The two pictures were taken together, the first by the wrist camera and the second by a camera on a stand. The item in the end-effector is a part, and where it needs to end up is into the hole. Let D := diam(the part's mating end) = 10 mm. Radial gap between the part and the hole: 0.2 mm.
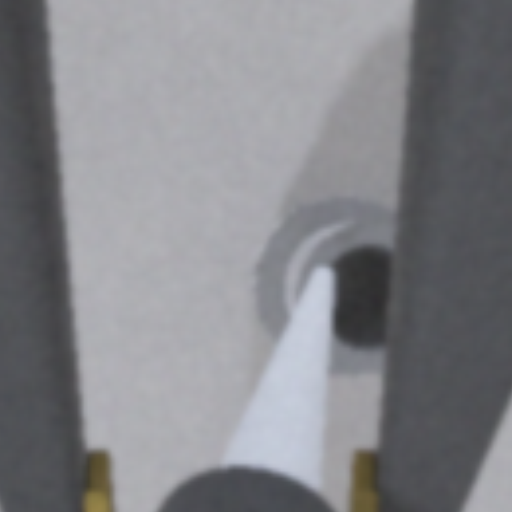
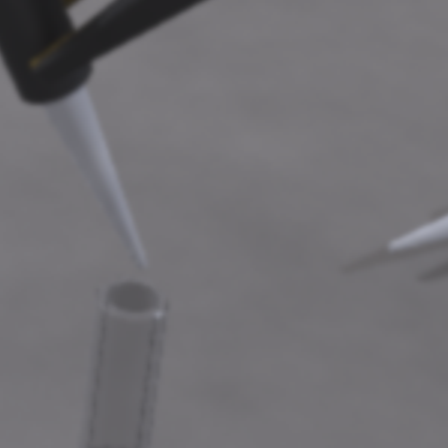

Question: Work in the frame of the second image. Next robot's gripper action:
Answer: Swing the part's rear end 29 degrees right and 5 degrees closer to the camera, pivoting on its tip. Shift the part 1.2 mm left and 5.3 mm closer to the camera. Then guide it straight in.
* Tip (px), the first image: (323, 276)
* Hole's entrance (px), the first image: (371, 298)
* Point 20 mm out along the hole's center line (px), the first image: (387, 304)
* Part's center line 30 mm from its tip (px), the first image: (277, 448)
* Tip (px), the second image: (142, 266)
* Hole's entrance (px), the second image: (132, 297)
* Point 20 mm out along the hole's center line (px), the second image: (142, 215)
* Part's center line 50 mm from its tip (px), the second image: (45, 58)
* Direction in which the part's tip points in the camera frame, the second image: [0.40, 0.85, 0.35]
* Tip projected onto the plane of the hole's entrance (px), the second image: (140, 282)
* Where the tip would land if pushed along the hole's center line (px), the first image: (321, 275)
